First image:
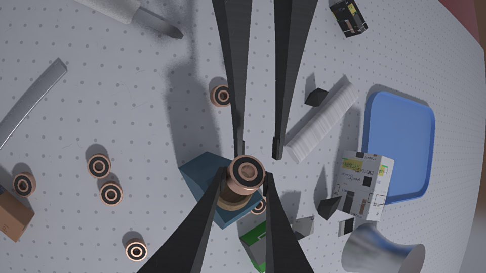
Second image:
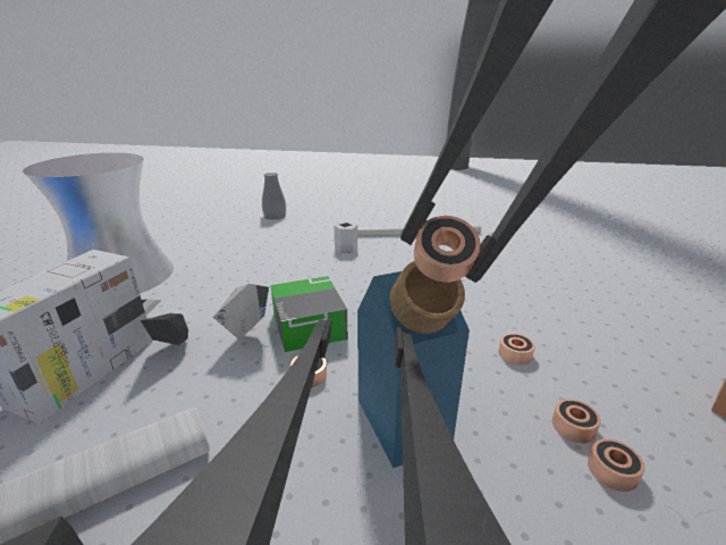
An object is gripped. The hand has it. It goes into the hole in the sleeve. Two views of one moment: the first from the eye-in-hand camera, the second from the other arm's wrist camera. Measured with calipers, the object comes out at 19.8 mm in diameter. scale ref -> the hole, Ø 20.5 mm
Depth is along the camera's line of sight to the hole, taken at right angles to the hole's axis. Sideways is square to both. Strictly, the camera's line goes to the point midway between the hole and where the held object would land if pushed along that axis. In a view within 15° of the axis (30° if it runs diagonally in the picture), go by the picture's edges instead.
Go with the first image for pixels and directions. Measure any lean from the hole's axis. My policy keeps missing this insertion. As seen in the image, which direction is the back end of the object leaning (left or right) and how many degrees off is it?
Right, 8.8 degrees

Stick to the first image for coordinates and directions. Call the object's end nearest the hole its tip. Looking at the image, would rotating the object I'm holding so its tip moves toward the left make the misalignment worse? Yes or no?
Yes

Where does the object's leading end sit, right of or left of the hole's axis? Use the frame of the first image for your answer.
Right

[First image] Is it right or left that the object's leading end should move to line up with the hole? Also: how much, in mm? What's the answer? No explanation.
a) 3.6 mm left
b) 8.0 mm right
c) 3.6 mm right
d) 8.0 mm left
a

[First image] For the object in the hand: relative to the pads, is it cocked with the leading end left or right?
Left

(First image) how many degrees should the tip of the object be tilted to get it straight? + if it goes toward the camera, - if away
-8.3°
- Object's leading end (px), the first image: (242, 177)
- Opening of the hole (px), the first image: (233, 186)
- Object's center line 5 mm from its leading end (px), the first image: (245, 174)
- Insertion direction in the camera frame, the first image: [-0.13, 0.45, 0.88]
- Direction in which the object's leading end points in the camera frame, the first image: [-0.32, 0.50, 0.80]
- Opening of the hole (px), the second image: (432, 287)
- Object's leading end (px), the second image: (443, 255)
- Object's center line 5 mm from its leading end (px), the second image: (446, 247)
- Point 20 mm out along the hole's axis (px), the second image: (454, 259)
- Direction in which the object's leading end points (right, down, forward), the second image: [0.00, 0.48, 0.88]
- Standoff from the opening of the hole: 19.2 mm
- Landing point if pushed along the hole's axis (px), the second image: (424, 282)
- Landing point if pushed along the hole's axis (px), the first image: (238, 187)

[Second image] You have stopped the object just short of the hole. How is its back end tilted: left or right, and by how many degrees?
Left, 9.0°

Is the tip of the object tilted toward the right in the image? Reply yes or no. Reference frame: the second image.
yes

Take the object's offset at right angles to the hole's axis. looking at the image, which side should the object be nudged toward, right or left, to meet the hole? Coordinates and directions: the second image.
right

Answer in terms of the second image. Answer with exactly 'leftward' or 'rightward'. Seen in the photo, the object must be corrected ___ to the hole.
rightward
